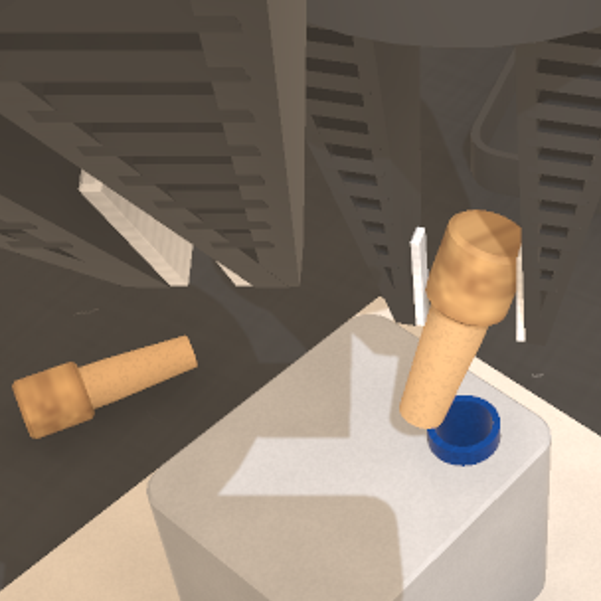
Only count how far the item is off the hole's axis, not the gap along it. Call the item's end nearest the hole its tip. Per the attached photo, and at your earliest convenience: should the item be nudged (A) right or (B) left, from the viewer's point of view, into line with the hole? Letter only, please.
A

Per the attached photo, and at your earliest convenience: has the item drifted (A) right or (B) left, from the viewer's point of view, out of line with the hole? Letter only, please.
B

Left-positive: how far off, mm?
8 mm

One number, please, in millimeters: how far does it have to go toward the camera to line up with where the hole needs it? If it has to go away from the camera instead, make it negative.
-4 mm

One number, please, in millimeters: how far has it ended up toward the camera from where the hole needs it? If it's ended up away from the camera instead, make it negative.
+4 mm

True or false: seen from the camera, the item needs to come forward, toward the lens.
False

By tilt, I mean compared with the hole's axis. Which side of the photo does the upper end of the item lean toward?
The right.

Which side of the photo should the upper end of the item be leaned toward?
The left.

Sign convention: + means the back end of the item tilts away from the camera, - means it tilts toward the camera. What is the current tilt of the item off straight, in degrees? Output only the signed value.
+9

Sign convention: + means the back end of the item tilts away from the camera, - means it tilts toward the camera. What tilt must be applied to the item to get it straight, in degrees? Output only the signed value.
-9
